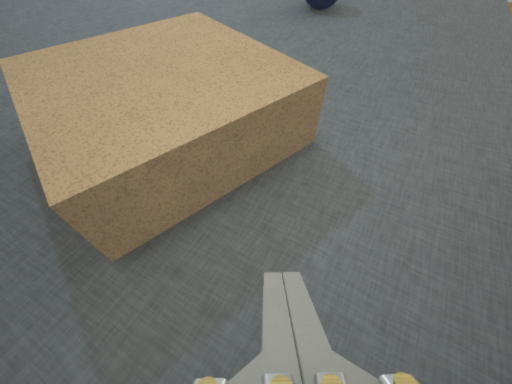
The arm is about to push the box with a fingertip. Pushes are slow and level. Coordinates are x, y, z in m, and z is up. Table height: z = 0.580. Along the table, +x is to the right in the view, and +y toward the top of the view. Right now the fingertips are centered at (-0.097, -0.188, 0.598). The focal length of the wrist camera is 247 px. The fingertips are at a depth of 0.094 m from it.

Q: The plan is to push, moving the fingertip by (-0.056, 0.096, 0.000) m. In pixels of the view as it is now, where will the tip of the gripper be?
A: (181, 129)

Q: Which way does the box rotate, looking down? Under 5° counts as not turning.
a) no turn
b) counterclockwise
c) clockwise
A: a
